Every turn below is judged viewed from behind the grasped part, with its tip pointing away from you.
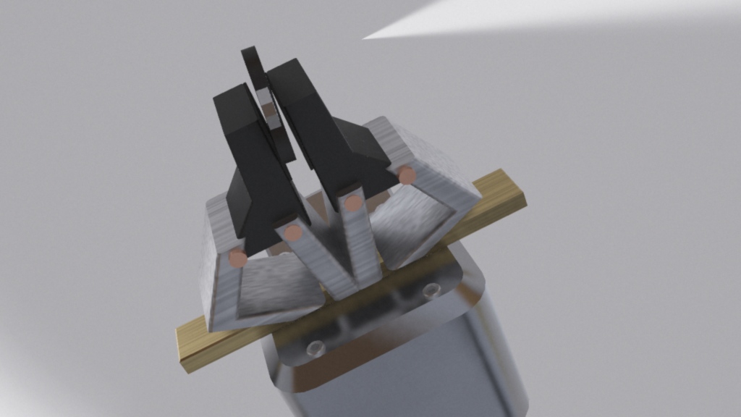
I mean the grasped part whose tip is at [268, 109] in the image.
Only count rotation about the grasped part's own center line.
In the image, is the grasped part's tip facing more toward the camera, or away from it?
Toward
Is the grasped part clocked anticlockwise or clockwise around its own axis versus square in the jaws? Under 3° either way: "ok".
Anticlockwise
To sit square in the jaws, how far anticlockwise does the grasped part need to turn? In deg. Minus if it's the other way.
-6
